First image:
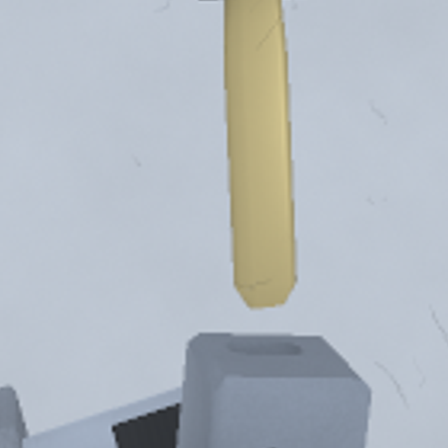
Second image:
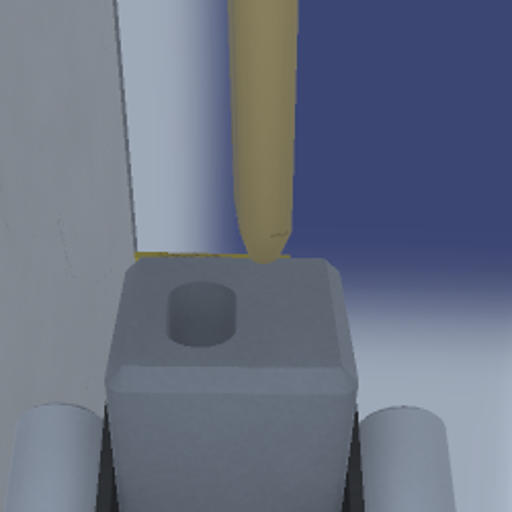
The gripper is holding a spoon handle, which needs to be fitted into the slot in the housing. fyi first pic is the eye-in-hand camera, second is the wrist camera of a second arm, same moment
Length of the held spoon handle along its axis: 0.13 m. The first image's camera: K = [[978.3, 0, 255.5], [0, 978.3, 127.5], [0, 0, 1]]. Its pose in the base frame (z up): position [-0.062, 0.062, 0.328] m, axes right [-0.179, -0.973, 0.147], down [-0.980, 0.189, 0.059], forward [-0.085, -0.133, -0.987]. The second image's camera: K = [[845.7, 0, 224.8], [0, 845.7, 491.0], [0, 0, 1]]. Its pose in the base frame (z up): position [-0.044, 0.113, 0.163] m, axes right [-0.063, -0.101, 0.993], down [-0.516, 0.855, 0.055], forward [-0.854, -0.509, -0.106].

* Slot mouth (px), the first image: (264, 347)
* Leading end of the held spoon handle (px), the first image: (266, 305)
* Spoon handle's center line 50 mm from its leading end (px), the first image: (254, 25)
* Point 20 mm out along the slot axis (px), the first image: (275, 243)
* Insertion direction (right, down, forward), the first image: [-0.10, 0.99, 0.08]
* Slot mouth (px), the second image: (201, 312)
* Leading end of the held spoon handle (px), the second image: (262, 244)
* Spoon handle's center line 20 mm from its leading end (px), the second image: (261, 55)
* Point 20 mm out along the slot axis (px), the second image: (198, 143)
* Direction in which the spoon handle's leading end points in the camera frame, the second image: [0.04, 0.63, 0.78]
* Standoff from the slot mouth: 10.1 mm
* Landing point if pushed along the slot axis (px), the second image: (259, 324)
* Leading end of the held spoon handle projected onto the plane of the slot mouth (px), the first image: (260, 359)

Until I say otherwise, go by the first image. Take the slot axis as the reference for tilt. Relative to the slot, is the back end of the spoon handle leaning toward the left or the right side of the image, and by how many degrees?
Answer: Toward the left side, 8 degrees

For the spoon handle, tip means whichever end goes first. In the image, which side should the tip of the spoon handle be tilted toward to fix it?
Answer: Left

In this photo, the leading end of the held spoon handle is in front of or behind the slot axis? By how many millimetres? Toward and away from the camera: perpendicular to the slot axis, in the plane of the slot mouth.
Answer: In front, 7.3 mm

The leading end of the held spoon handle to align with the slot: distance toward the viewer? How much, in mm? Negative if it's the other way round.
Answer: -7.3

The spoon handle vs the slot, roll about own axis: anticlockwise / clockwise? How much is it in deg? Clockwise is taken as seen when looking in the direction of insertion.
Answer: Anticlockwise, 6 degrees

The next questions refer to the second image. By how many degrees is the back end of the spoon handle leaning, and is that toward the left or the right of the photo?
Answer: 2°, toward the left.
